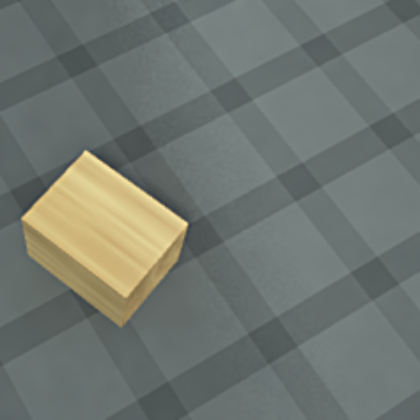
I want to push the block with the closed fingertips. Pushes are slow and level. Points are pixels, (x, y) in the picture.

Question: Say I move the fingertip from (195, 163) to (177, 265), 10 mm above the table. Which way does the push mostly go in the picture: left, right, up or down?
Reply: down

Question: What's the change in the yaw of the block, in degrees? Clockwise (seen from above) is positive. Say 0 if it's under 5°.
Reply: 38
